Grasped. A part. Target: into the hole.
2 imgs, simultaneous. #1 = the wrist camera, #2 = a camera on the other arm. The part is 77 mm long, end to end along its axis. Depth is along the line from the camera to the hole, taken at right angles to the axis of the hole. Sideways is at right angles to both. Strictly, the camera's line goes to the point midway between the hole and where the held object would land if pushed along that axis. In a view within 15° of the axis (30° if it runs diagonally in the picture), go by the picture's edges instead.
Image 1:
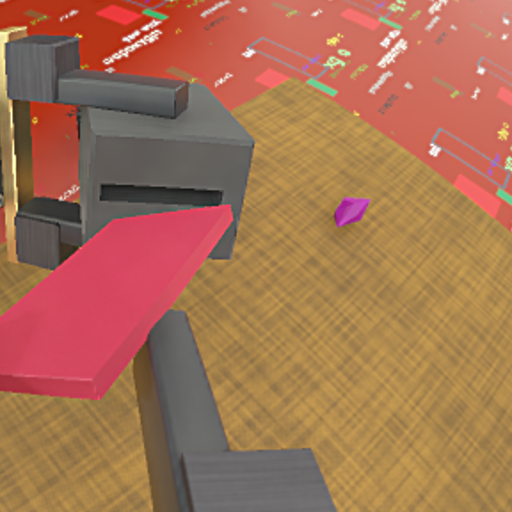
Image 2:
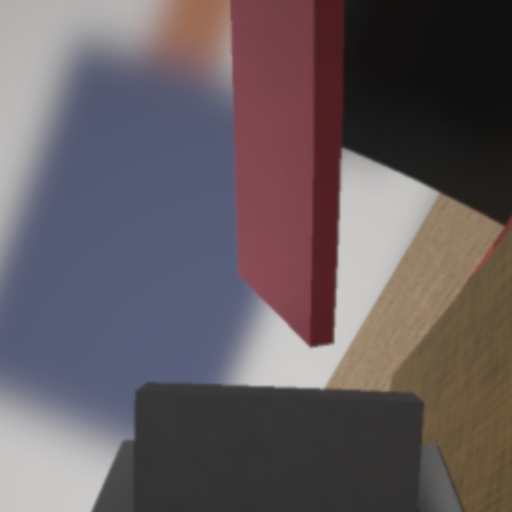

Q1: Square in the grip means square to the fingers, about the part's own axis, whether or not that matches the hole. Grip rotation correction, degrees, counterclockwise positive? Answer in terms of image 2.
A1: -24.6°

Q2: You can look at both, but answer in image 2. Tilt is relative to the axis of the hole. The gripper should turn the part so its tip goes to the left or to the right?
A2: So the tip goes to the left.

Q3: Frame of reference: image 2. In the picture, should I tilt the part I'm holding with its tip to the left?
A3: Yes

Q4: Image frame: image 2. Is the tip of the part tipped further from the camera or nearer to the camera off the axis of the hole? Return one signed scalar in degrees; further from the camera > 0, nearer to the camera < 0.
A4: 30.8

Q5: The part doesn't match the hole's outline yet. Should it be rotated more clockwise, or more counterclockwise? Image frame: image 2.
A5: It should be rotated more clockwise.
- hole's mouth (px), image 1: x=162, y=195
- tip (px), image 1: x=170, y=218
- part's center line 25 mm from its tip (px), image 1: x=133, y=257
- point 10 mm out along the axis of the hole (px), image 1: x=167, y=210
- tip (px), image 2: x=279, y=305
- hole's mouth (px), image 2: x=276, y=387
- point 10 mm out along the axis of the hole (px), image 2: x=278, y=331
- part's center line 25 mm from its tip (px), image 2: x=279, y=167
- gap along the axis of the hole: 14.9 mm
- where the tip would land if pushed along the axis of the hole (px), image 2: x=276, y=387
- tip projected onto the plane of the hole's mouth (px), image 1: x=162, y=195

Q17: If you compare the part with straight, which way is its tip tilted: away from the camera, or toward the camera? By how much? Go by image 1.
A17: Away from the camera, 14.3 degrees
